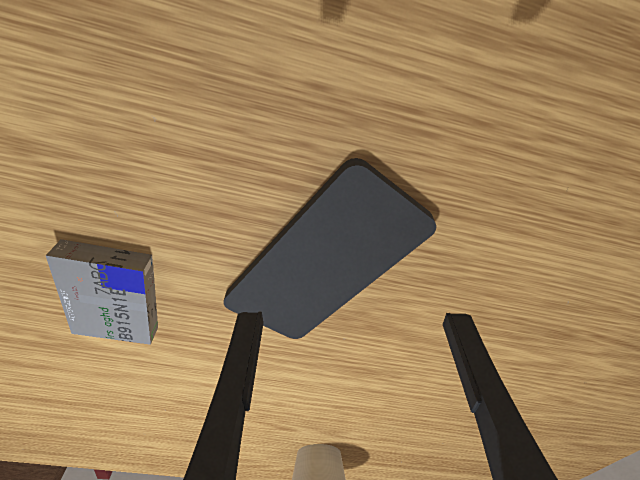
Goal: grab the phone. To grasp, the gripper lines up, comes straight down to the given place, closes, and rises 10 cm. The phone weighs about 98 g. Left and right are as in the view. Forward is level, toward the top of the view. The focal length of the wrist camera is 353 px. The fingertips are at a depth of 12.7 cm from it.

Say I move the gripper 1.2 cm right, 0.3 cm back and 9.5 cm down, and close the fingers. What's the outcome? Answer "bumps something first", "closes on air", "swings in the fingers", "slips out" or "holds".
closes on air

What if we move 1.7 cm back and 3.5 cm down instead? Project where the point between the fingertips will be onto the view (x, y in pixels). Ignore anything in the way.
[346, 280]

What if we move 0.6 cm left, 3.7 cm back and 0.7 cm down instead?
[333, 358]

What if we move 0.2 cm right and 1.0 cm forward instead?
[362, 299]

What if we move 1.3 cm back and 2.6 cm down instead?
[347, 289]

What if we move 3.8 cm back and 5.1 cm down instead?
[342, 287]

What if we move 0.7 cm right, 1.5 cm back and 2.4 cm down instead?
[363, 296]

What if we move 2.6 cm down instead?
[349, 267]
